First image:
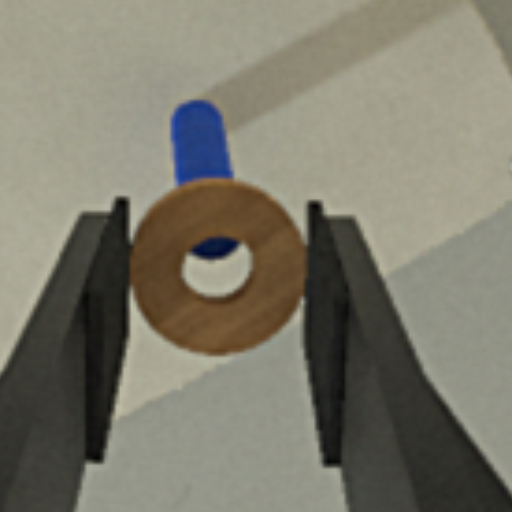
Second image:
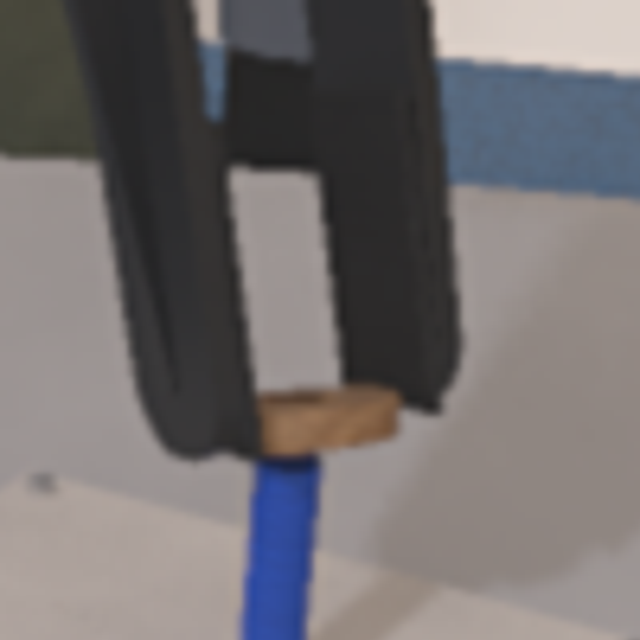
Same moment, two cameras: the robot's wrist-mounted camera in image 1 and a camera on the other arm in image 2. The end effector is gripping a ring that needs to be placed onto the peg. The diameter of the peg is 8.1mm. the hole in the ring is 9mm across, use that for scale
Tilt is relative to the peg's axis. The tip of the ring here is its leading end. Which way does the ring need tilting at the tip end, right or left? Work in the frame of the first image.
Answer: Right
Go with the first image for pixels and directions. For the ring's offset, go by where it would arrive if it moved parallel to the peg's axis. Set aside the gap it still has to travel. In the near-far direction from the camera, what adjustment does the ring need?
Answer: Move it nearer the camera.
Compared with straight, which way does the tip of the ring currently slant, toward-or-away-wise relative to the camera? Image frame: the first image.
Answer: Away from the camera
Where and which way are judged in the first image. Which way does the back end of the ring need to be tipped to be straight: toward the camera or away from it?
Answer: The back end needs to be tipped away from the camera.
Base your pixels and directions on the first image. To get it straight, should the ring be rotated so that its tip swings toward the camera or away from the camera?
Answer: Toward the camera
